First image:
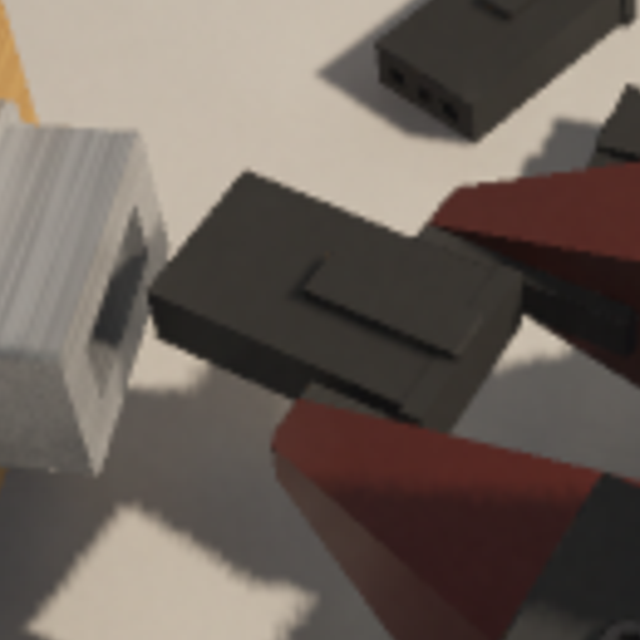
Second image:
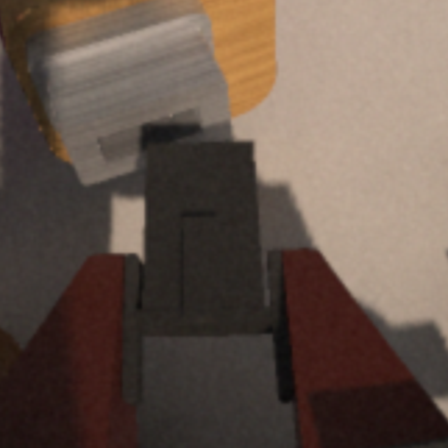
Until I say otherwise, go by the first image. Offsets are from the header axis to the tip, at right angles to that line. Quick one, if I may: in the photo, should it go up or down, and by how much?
Down, 5 mm
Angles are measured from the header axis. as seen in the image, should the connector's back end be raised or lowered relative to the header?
it should be raised.
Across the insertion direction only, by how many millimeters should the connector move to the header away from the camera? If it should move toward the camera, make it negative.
-4 mm
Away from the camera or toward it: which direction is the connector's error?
Away from the camera.
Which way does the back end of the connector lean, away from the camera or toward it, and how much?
Toward the camera, 11 degrees.
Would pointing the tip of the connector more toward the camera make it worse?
No
